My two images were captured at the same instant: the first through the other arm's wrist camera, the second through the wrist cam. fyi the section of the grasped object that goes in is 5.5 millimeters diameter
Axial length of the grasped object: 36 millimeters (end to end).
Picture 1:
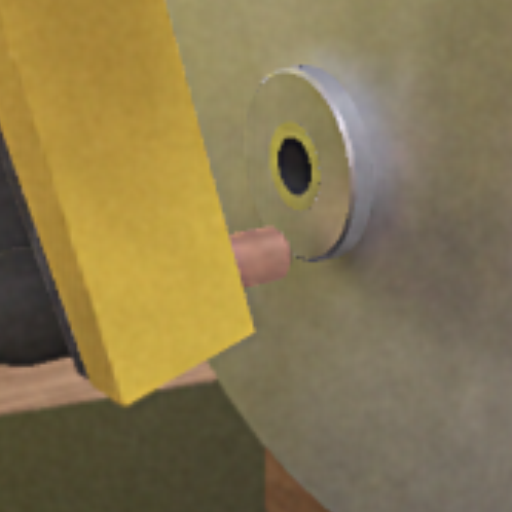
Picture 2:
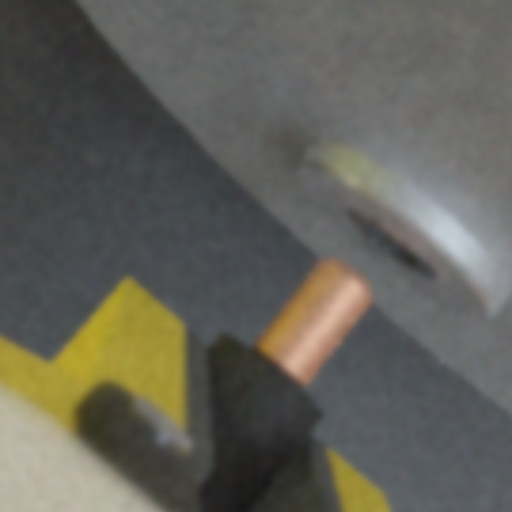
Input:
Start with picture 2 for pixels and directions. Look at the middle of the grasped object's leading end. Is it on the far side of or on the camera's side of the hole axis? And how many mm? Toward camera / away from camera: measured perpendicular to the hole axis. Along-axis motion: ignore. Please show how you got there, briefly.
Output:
Picture 2: leading end at (352, 273), hole at (390, 243)
Picture 1: leading end at (280, 251), hole at (294, 166)
Let g be the gap along the axis, d the offset away from picture 2's camera, and s the offset to the right in picture 2
s ≈ -0.9 mm
In picture 2 it looks 4.0 mm out along the axis: 0.98 g + 0.21 d = 4.0
In picture 1 it looks 8.2 mm across the axis (down is positive): 0.99 d + 0.11 s = 8.2
Solving: g = 2.3 mm, d = 8.4 mm
So: Far side, 8.4 mm
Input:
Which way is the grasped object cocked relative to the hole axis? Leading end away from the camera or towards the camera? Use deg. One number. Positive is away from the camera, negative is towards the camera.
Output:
0
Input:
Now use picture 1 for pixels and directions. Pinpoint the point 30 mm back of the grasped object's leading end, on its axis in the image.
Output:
(10, 310)
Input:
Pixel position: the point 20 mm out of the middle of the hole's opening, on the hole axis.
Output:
(120, 198)
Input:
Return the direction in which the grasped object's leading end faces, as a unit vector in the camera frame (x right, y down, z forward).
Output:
[0.84, -0.19, 0.51]
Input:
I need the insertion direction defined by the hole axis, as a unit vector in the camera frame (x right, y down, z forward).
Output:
[0.84, -0.19, 0.51]
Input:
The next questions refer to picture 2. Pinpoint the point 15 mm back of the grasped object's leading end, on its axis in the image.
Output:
(242, 411)
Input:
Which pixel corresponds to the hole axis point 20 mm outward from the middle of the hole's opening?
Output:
(236, 437)
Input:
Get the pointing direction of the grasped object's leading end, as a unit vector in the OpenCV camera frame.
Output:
[0.64, -0.75, 0.17]
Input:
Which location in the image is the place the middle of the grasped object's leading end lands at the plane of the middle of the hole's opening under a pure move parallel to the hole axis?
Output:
(369, 252)
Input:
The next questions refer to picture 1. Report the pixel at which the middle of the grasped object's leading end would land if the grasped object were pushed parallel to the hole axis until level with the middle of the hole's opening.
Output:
(299, 247)
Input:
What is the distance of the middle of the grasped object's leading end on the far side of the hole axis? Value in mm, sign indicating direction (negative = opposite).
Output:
2.1
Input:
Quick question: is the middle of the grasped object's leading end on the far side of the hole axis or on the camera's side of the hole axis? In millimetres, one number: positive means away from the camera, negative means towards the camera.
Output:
2.1
